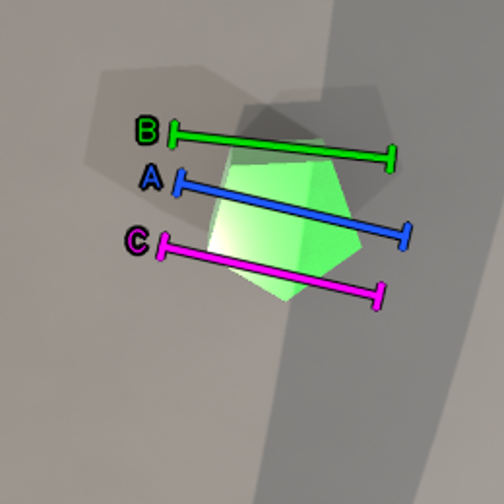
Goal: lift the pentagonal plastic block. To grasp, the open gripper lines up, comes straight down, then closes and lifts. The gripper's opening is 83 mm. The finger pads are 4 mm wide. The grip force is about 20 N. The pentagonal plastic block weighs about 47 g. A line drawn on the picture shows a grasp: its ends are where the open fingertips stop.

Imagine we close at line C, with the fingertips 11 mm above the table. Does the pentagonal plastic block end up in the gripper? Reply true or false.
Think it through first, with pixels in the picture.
Open fingertips: (162, 246) and (378, 296)
Way in: clear.
The fingers overlap it by 17 mm from their tips.
They only catch its edge, so the first finger pushes it aside.
Answer: false
